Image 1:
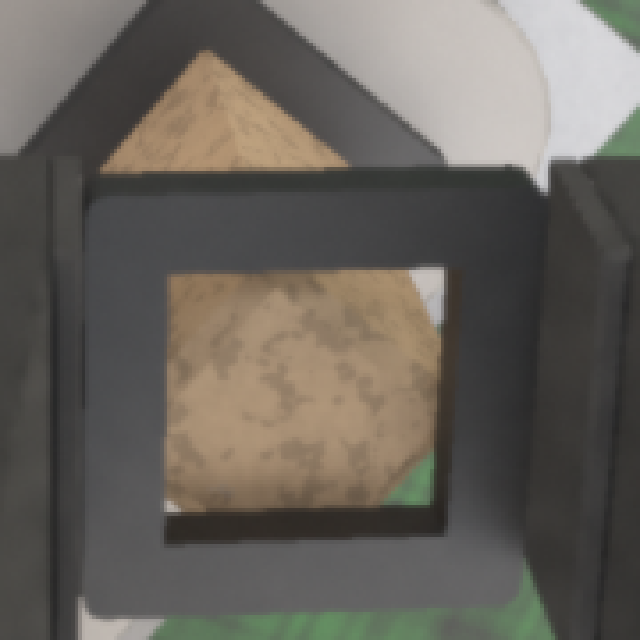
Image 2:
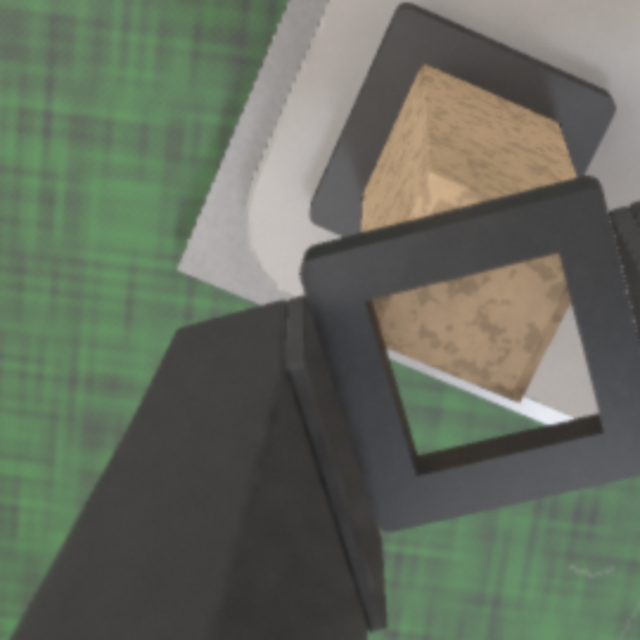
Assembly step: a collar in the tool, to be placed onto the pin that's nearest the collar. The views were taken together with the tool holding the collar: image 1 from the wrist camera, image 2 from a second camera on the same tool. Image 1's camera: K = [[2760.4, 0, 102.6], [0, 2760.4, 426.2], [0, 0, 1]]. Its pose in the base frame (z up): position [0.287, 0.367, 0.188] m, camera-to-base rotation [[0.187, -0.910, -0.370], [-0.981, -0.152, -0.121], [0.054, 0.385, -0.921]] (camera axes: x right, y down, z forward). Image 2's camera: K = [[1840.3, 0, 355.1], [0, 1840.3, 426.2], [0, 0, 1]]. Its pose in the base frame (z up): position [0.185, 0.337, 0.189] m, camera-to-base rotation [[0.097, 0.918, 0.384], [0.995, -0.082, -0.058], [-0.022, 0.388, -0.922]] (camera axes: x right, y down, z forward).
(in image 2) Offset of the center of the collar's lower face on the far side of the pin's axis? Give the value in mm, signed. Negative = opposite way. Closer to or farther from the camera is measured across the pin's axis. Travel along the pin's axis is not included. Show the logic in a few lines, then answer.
Image 2: leading end at (485, 349), pin at (476, 296)
Image 1: leading end at (298, 379), pin at (286, 435)
Let g be the gap along the axis, d the offset away from image 2's camera, and s the offset to the right in image 2
s ≈ 0.2 mm
In image 2 it looks 4.2 mm out along the axis: 0.32 g + 0.95 d = 4.2
In image 1 it looks -2.7 mm out along the axis: 0.4 g - 0.83 d - 0.38 s = -2.7
Solving: g = 1.5 mm, d = 3.9 mm
Answer: 3.9

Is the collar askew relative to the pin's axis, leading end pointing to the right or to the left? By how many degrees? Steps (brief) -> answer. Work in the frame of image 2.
Leading end at (485, 349)
10 mm back along its center line: (485, 396)
If it were straight, that would be at (491, 395)
The difference has a component of 5.4 px to the left
At about 13.48 px/mm, that's 5.4 / 13.48 = 0.4 mm
Its back end leans asin(0.4 / 10) = 2° that way, so its leading end points to the right
Answer: 2 degrees right
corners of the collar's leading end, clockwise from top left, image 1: (78, 171), (532, 162), (502, 572), (76, 586)
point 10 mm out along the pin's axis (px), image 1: (308, 511)
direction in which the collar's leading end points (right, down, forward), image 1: [-0.09, -0.39, 0.92]
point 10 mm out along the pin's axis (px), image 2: (481, 339)
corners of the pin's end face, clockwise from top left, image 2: (438, 198), (579, 259), (512, 390), (375, 332)
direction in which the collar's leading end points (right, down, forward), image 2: [0.06, -0.39, 0.92]
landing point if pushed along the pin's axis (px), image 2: (484, 342)
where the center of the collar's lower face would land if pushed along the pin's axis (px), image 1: (295, 368)
